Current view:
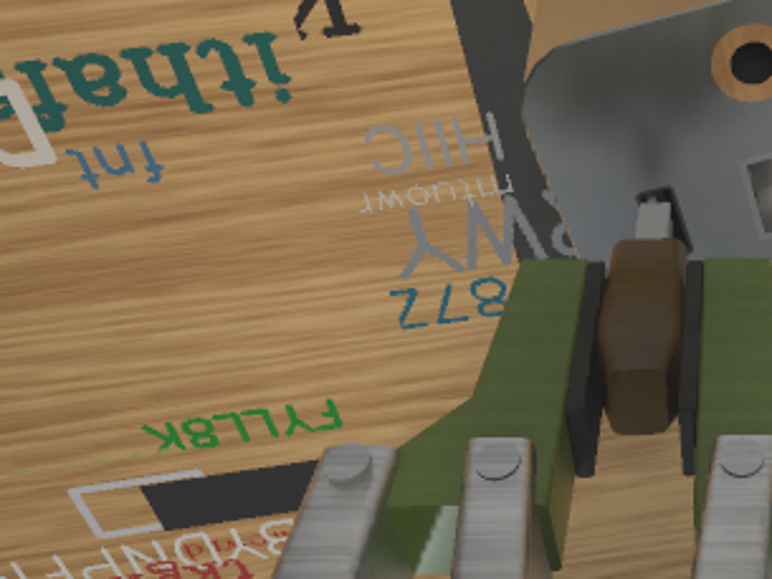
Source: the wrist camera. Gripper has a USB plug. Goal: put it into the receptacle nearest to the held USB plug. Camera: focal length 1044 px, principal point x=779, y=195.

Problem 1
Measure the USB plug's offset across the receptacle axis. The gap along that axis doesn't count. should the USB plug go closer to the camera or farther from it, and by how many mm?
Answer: farther from the camera, 5.4 mm
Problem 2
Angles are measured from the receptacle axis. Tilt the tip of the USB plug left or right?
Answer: Left
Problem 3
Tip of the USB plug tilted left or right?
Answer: Right
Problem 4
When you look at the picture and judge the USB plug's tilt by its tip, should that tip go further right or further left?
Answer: The tip should go further left.
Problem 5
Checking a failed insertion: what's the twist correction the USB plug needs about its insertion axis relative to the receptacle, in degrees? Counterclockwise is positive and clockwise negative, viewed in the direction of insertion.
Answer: 13°
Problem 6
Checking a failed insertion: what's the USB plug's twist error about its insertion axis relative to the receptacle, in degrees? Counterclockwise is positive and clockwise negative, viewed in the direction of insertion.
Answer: -13°
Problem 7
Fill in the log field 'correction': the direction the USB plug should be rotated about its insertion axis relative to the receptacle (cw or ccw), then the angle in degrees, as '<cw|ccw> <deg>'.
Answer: ccw 13
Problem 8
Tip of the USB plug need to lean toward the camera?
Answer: Yes
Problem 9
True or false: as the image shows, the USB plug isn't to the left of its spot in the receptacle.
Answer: False
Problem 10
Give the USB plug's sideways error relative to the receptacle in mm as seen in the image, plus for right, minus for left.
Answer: -1.4 mm
